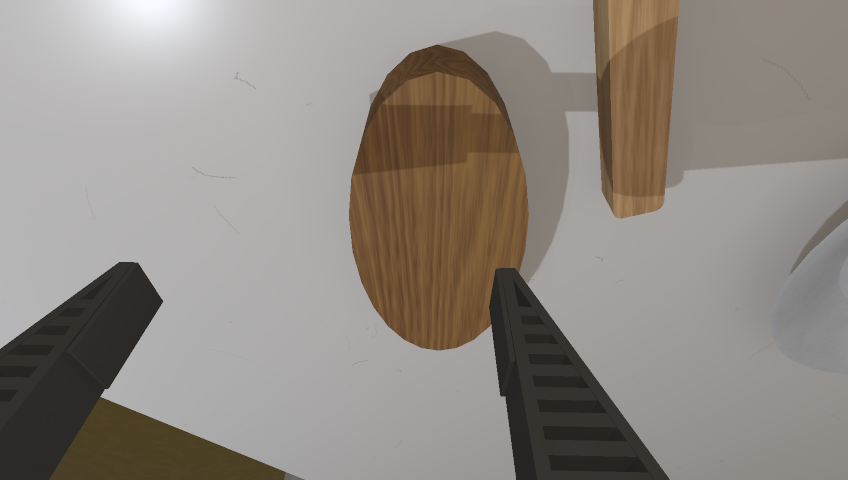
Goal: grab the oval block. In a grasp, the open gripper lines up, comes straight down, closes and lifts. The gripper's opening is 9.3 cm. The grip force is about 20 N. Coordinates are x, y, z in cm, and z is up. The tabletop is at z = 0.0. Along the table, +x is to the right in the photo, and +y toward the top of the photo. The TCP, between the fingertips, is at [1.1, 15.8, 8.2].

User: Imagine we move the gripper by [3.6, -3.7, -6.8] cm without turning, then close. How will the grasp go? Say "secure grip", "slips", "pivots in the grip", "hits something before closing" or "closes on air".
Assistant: secure grip
